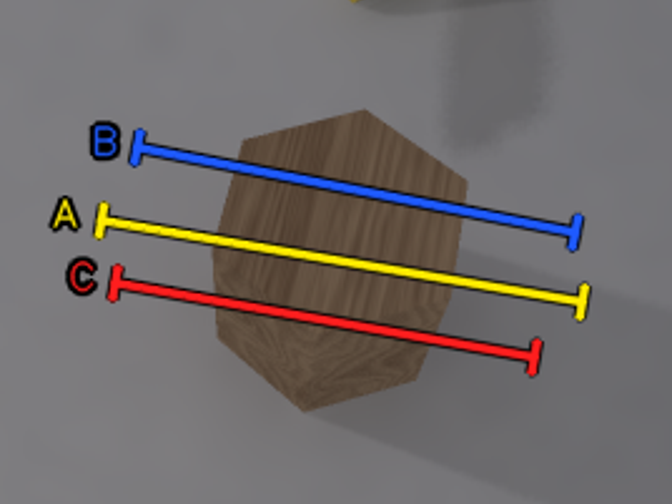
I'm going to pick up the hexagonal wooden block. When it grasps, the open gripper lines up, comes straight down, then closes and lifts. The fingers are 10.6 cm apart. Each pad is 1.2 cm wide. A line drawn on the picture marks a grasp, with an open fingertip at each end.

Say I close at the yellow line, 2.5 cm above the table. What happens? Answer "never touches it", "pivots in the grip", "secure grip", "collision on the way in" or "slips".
secure grip
